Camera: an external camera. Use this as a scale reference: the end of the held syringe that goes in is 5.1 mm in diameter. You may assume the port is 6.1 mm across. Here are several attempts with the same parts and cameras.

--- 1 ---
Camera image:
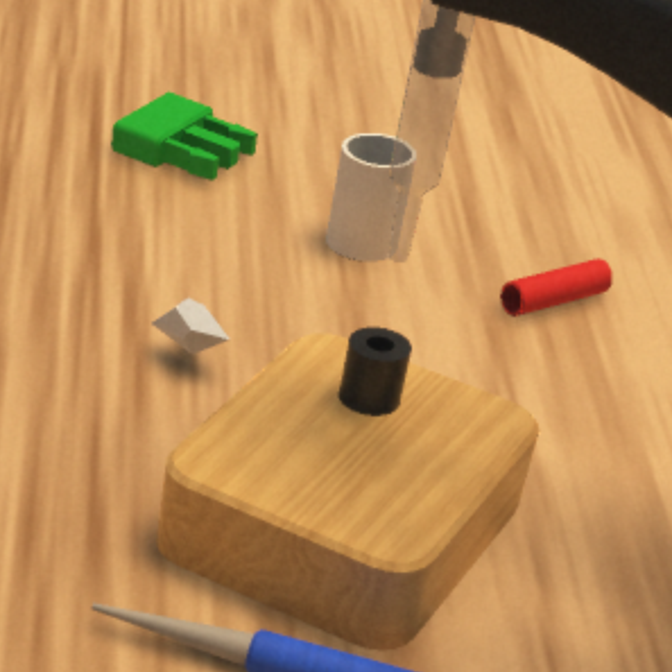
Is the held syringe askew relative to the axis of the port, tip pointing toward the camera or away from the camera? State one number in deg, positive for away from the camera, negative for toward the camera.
0
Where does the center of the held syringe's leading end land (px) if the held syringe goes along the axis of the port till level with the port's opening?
[380, 343]
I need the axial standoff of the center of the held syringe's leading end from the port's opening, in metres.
0.0204

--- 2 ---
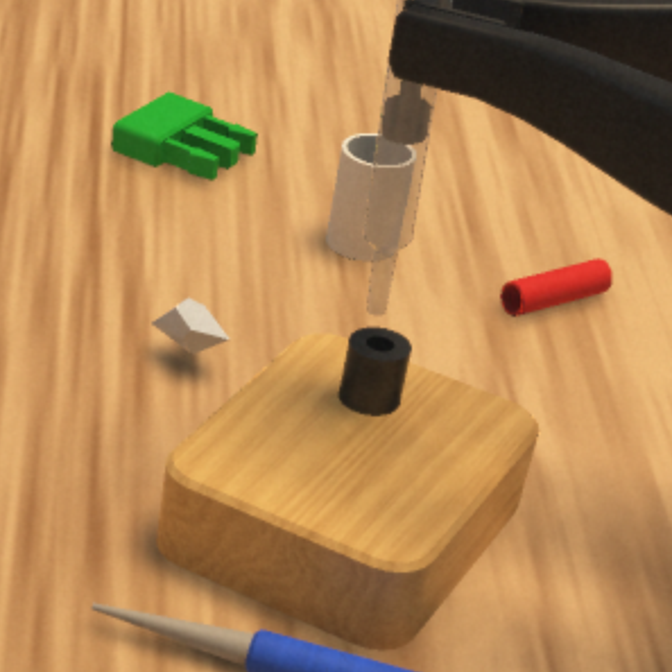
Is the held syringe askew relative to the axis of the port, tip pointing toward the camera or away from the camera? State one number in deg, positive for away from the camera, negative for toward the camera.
+2
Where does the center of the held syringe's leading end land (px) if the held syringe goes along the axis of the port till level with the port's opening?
[372, 330]
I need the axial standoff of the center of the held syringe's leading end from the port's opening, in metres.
0.0049

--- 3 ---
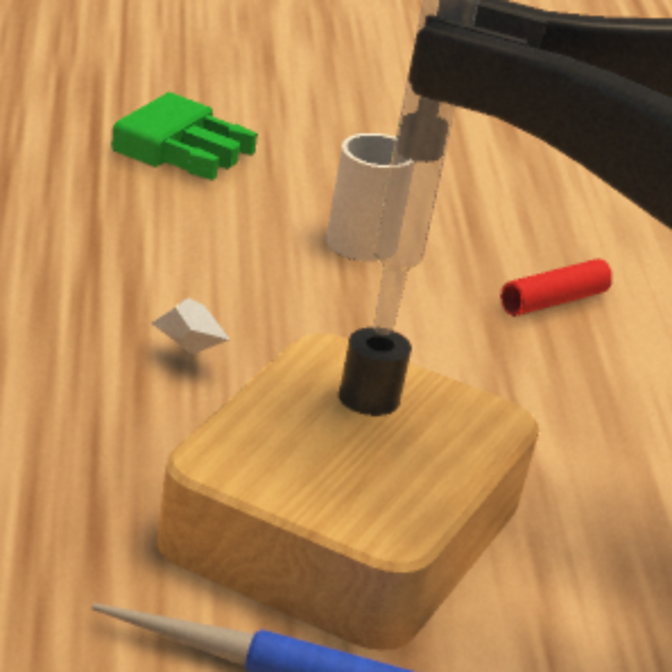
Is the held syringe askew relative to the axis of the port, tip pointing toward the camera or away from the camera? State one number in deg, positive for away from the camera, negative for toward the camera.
0
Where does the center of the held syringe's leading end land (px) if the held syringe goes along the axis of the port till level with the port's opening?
[380, 344]
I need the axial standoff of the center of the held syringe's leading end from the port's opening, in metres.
0.0035

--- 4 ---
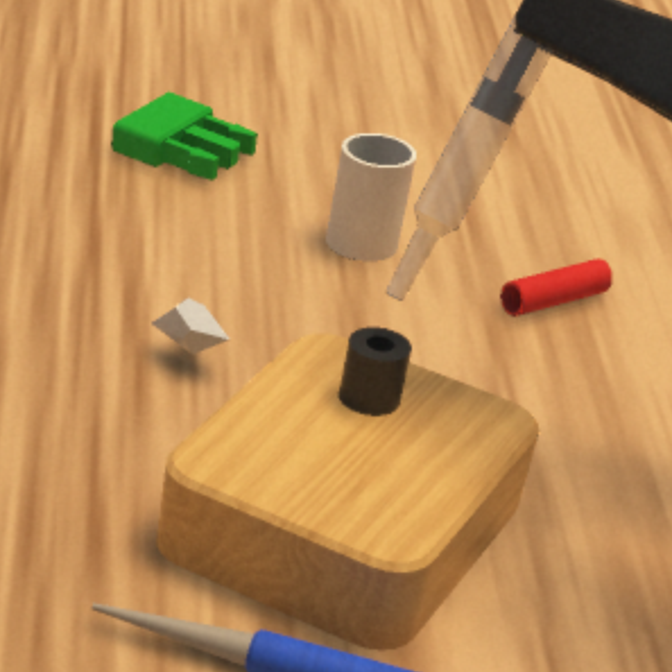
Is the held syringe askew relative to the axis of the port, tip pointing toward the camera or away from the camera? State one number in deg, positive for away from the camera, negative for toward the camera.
-23
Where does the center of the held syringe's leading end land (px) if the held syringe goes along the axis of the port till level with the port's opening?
[385, 339]
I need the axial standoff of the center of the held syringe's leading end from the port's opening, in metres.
0.0103

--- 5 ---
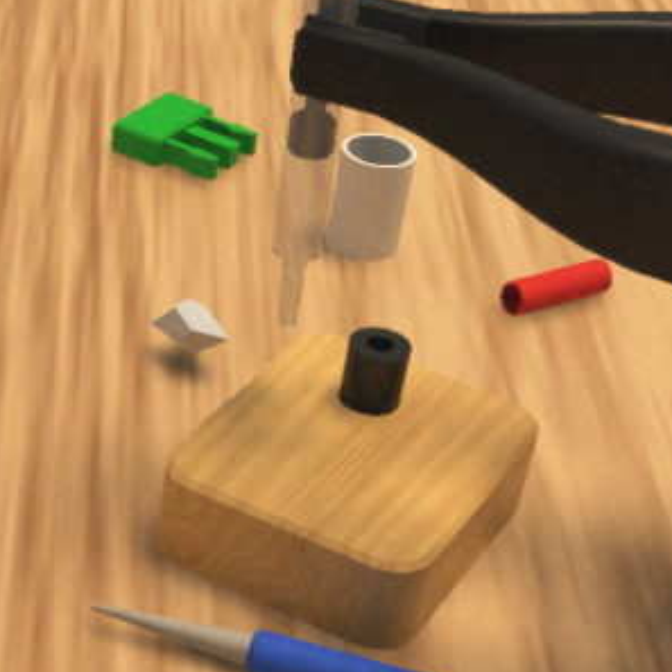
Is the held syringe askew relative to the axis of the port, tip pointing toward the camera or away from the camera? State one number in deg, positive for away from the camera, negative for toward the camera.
+3
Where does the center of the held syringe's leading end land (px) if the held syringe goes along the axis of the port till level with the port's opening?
[284, 332]
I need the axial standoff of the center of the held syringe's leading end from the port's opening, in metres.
0.0026

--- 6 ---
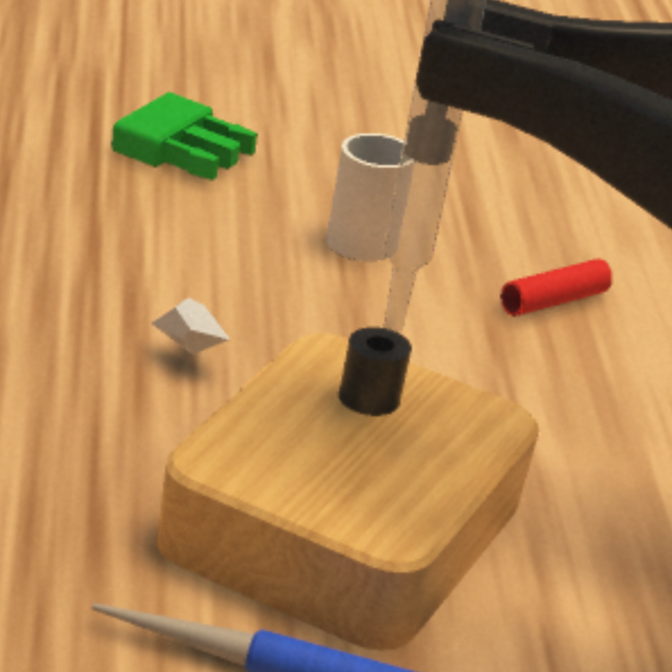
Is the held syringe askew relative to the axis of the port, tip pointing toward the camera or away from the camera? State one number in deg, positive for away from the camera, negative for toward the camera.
+2
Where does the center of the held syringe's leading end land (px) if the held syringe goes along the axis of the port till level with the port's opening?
[391, 338]
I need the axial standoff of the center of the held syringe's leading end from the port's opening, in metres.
0.0026
